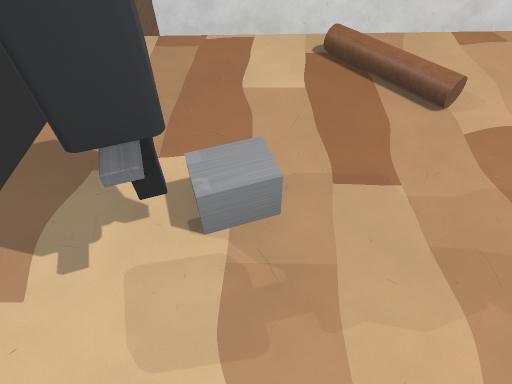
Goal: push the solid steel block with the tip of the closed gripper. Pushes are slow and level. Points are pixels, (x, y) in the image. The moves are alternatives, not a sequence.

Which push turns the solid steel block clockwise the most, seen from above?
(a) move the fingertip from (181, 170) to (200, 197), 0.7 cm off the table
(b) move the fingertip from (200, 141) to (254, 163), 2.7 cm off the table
(b)
